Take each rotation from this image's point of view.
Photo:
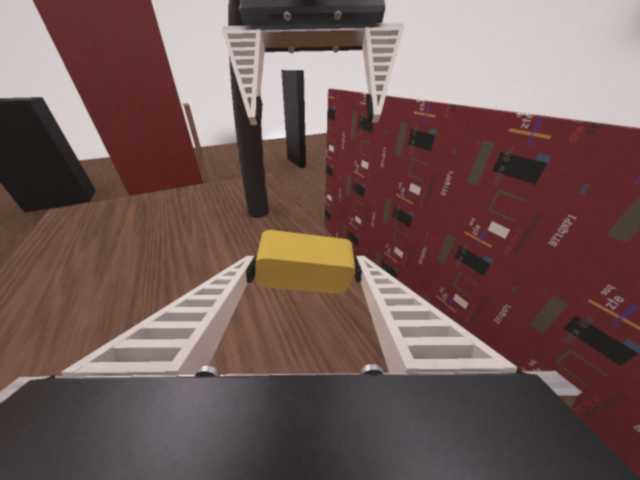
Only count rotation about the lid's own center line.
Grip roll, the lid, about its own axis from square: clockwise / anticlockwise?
clockwise
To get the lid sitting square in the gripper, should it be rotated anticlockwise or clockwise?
anticlockwise
